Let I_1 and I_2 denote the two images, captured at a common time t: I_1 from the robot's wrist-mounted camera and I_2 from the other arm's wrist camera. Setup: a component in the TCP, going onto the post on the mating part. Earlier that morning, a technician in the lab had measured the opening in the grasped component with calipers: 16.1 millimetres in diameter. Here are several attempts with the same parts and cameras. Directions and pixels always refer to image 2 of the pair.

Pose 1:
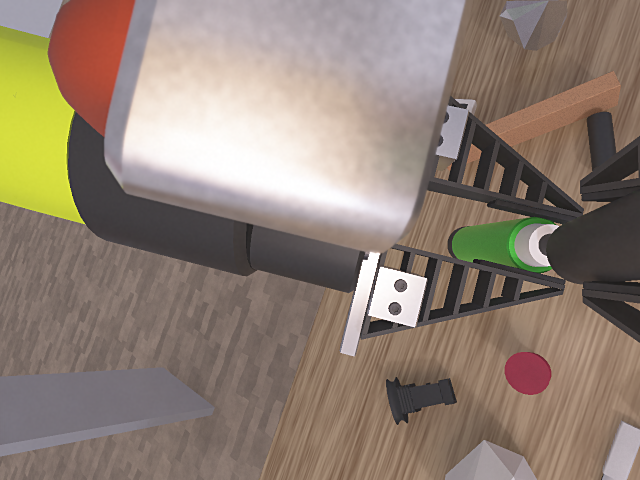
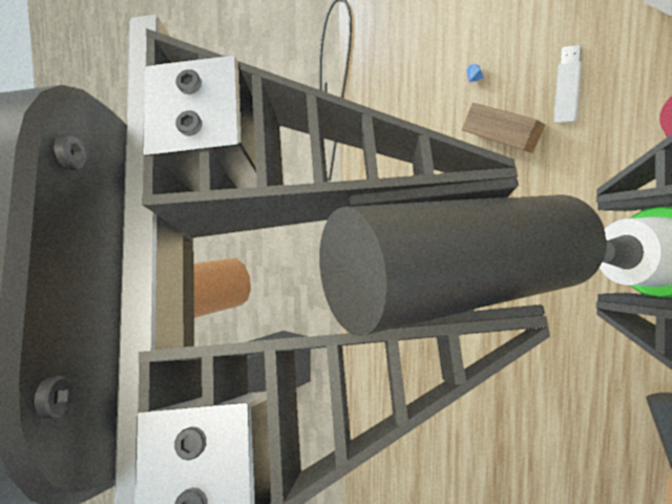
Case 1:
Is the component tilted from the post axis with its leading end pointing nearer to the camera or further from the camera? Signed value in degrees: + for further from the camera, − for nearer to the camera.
9

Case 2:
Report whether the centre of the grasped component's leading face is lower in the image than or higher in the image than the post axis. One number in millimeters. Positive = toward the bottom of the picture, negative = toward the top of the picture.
-2.2

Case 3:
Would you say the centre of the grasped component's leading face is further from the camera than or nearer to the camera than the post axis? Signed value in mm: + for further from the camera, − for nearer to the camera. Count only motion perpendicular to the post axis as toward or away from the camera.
-0.5
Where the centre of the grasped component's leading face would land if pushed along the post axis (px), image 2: (606, 241)

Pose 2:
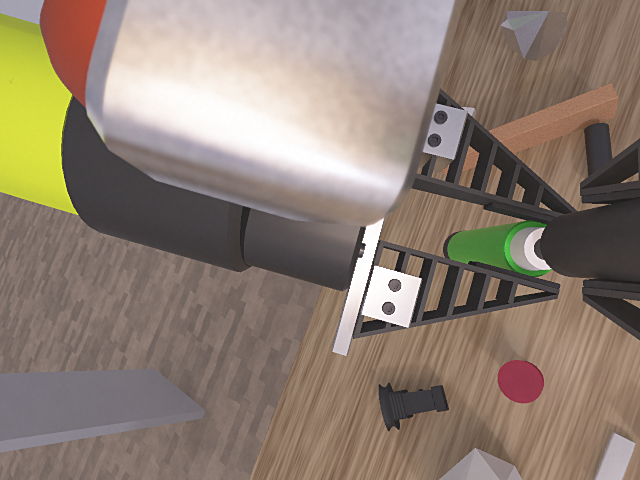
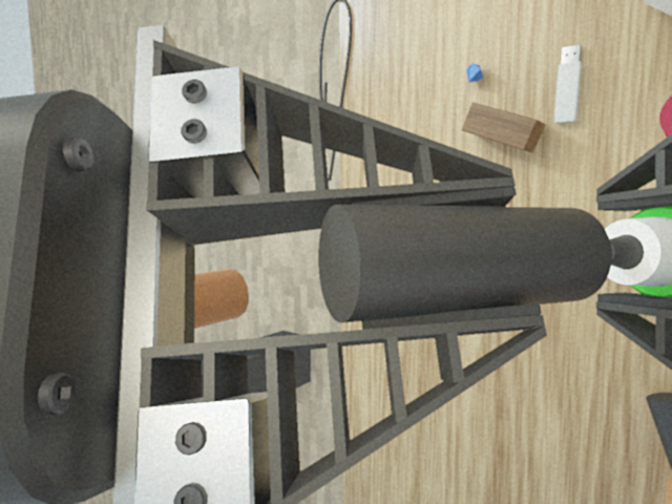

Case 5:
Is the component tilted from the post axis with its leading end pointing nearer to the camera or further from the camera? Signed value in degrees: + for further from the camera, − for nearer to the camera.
0

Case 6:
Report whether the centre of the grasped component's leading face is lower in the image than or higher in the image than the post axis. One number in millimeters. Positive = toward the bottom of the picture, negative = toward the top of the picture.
0.5

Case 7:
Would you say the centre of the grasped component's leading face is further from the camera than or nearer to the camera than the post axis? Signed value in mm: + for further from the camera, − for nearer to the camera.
-1.5
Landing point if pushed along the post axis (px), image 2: (611, 254)

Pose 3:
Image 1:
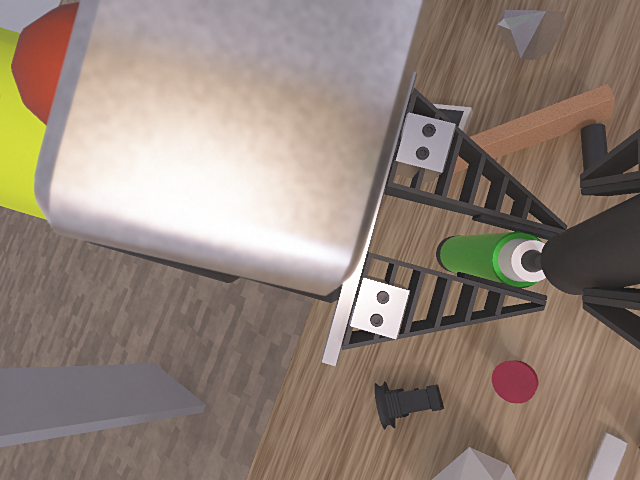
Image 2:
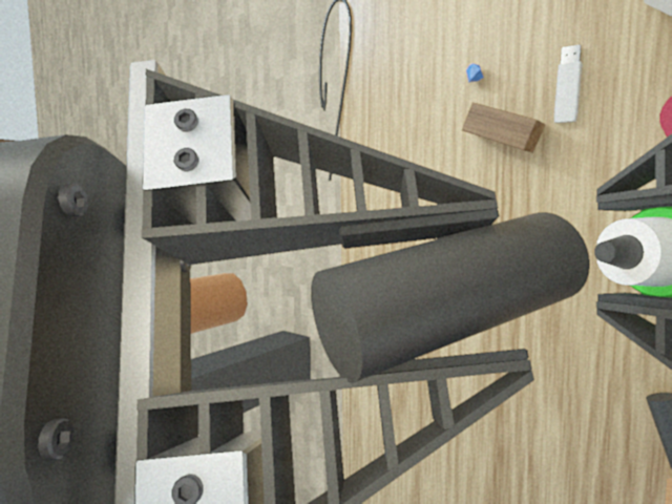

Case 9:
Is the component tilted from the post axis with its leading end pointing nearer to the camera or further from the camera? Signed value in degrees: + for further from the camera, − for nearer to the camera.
3

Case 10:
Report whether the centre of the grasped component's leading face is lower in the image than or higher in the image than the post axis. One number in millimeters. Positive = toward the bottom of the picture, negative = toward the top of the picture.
0.8

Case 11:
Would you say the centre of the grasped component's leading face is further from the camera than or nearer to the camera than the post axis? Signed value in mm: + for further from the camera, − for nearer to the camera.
2.3
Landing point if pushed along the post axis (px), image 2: (594, 255)
